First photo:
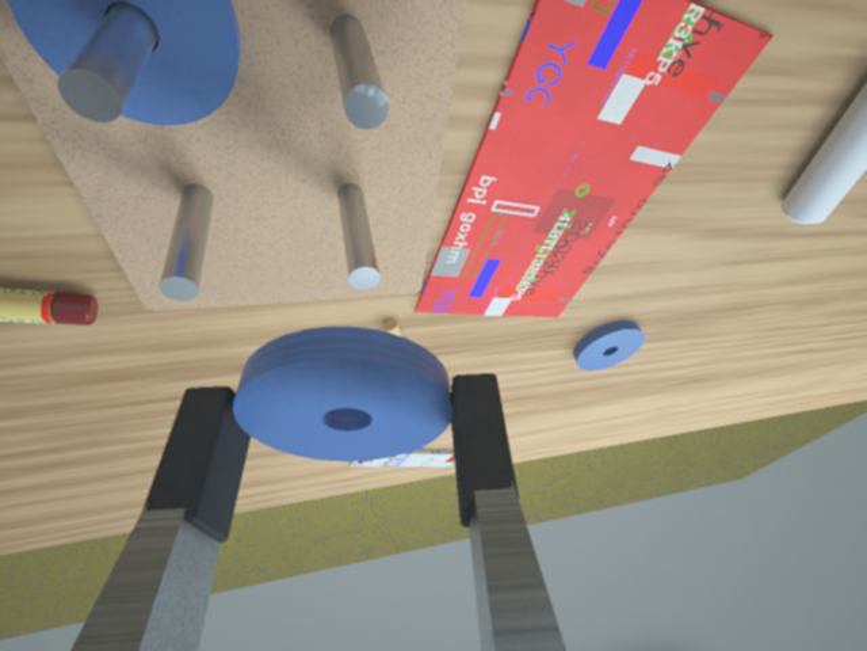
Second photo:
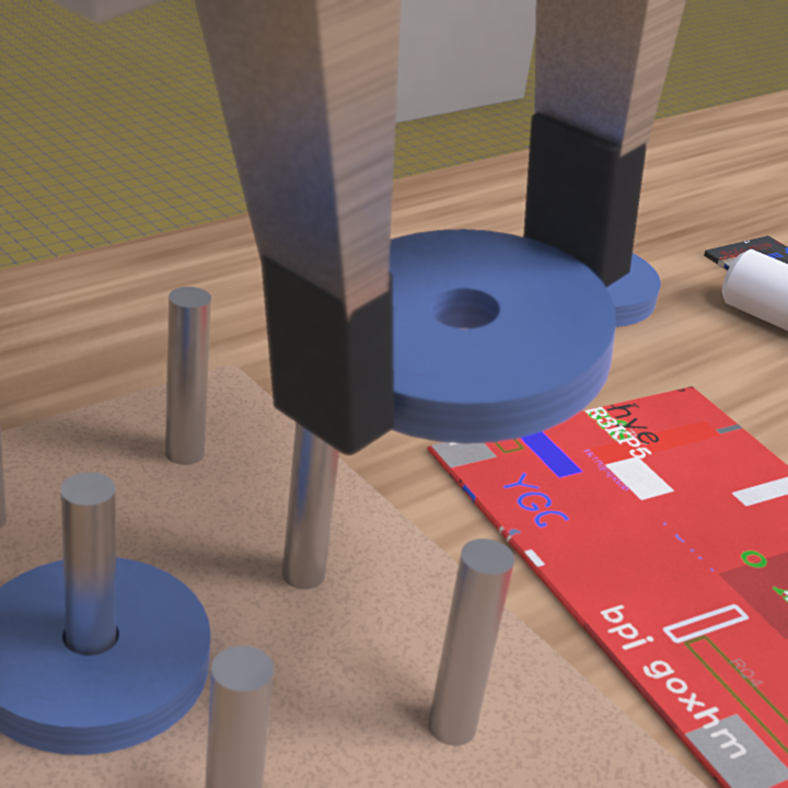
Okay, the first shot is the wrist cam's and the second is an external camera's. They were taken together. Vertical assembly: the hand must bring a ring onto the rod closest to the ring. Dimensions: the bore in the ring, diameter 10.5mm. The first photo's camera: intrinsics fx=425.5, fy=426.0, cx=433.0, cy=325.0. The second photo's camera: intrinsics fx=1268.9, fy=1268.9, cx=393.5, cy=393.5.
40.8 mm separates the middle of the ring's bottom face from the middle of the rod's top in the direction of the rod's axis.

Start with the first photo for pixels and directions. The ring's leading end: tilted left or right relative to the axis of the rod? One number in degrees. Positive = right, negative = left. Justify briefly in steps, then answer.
Leading end at (349, 389)
10 mm back along its center line: (346, 430)
If it were straight, that would be at (354, 430)
The difference has a component of 7.7 px left
At about 4.93 px/mm, that's 7.7 / 4.93 = 1.6 mm
Its rear end leans asin(1.6 / 10) = 9° that way, so its leading end points right
Answer: 9
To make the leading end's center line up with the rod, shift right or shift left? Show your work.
Leading end at (349, 389), rod at (364, 278)
Gap along the axis ≈ 40.8 mm
Pushed straight on, it lands at (335, 264)
Its miss has a component of 26.6 px left
Scale that way ≈ 3.52 px/mm
Offset = 26.6 / 3.52 = 7.6 mm
Answer: right
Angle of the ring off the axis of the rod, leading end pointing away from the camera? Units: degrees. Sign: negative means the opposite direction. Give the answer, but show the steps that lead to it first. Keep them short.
If it were straight, the ring would be seen about 59° from end-on
It's seen about 59° from end-on
Its rear end leans 59 - 59 = 0°
Answer: 0
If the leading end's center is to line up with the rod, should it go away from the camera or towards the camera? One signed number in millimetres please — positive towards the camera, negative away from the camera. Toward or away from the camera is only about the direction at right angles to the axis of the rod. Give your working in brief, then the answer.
The first photo: leading end at (349, 389), rod at (364, 278)
The second photo: leading end at (463, 348), rod at (487, 556)
Let g be the gap along the axis, d the offset away from the first photo's camera, and s the offset to the right in the first photo
s ≈ -7.5 mm
In the first photo it looks 23.6 mm out along the axis: 0.7 g + 0.71 d + 0.03 s = 23.6
In the second photo it looks 30.1 mm out along the axis: 0.77 g - 0.37 d + 0.52 s = 30.1
Solving: g = 40.9 mm, d = -6.8 mm
Answer: -6.8
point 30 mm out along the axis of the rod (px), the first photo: (378, 361)
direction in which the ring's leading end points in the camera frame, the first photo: [-0.06, -0.77, 0.63]
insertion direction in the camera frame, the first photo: [-0.21, -0.77, 0.60]
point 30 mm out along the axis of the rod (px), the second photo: (517, 412)
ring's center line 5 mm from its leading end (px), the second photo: (464, 321)
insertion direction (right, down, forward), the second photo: [-0.12, 0.83, 0.55]
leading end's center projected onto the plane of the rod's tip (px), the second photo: (428, 550)
